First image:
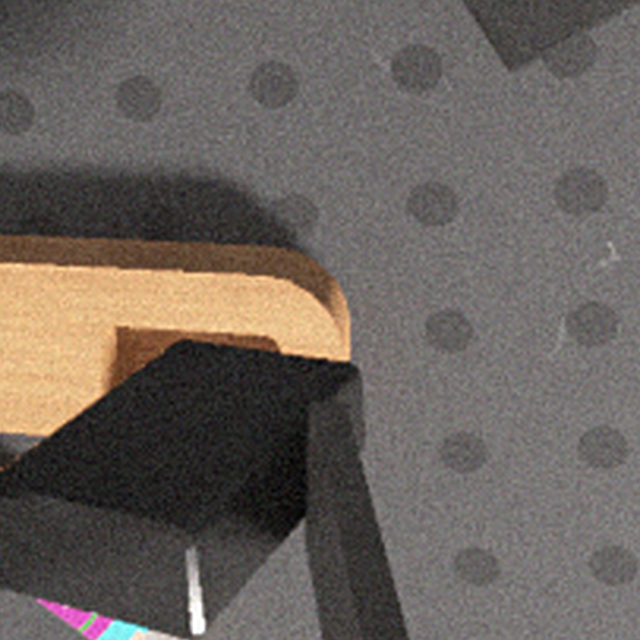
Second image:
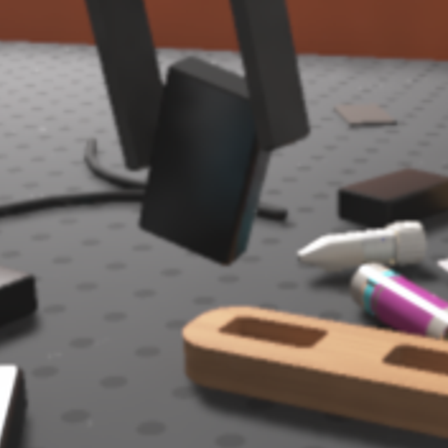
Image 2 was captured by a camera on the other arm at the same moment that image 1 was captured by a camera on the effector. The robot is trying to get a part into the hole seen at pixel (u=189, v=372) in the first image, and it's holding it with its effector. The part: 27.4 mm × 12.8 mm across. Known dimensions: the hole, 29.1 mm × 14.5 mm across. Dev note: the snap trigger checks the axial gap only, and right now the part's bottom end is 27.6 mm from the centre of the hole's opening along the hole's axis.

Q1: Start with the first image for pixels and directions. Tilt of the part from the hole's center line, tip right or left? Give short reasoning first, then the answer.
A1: Tip at (268, 392)
30 mm back along its center line: (150, 499)
If it were straight, that would be at (227, 524)
The difference has a component of 81.1 px left
At about 9.08 px/mm, that's 81.1 / 9.08 = 8.9 mm
Its back end leans asin(8.9 / 30) = 17° that way, so its tip points right
Final answer: right
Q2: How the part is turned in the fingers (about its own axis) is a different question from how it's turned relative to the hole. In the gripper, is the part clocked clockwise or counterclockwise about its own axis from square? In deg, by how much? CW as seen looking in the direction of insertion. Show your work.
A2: Across its tip, its midline runs from (265, 352) to (271, 432)
Square in the fingers, that would run from (269, 353) to (267, 431)
So it's rolled about 6° counterclockwise
Final answer: counterclockwise, 6°
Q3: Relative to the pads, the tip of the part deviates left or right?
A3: right
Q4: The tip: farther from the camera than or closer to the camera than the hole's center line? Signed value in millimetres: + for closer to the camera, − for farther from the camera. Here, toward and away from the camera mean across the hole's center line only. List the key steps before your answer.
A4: The first image: tip at (268, 392), hole at (189, 372)
The second image: tip at (191, 240), hole at (272, 331)
Let g be the gap along the axis, d the offset away from the first image's camera, and s the offset to the right in the first image
s ≈ 11.5 mm
In the first image it looks -1.8 mm out along the axis: 0.51 g + 0.86 d - 0.05 s = -1.8
In the second image it looks 24.0 mm out along the axis: 0.92 g + 0.26 d + 0.28 s = 24.0
Solving: g = 27.6 mm, d = -17.8 mm
Final answer: +17.8
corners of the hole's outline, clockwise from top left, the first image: (96, 325), (280, 336), (282, 420), (102, 406)
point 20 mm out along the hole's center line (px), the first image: (160, 438)
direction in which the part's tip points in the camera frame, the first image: [0.51, -0.24, 0.82]
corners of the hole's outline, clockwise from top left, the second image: (213, 332), (238, 314), (331, 330), (309, 350)
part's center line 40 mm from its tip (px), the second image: (224, 95)
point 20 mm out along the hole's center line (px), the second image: (271, 262)
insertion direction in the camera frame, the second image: [0.01, 0.90, 0.44]
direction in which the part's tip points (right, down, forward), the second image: [-0.24, 0.78, 0.57]
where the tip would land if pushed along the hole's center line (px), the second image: (196, 337)
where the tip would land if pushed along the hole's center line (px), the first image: (295, 304)
